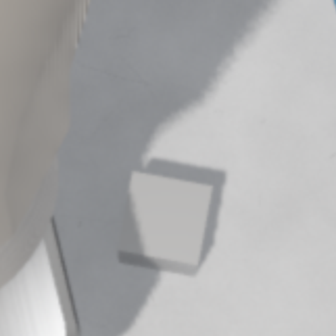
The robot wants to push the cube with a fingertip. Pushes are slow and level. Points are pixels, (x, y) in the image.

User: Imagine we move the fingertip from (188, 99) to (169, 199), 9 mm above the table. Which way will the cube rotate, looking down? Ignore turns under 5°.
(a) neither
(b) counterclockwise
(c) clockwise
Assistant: a
